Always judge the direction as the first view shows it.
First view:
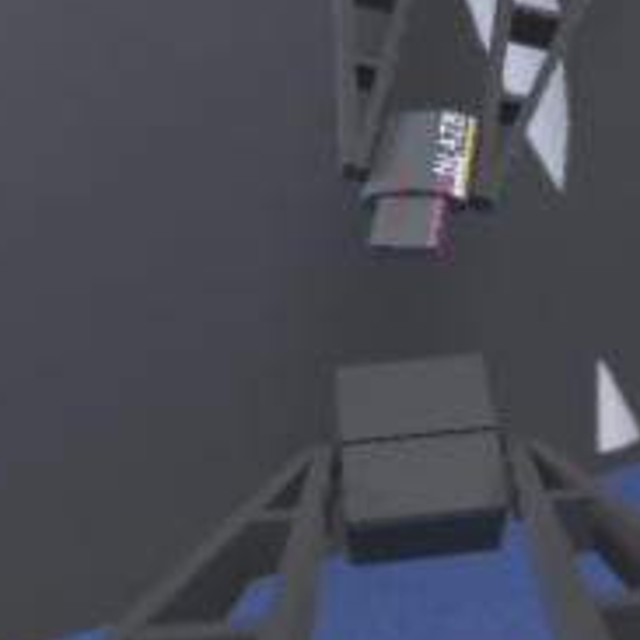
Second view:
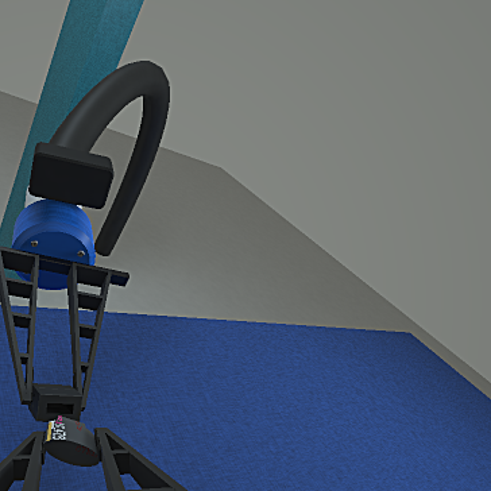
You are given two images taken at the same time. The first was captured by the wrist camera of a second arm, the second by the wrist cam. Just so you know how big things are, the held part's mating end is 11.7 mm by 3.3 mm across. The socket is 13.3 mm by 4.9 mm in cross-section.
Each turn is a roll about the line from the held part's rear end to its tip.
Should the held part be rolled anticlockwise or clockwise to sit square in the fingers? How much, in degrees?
Clockwise, 20 degrees
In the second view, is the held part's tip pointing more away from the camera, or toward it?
Away
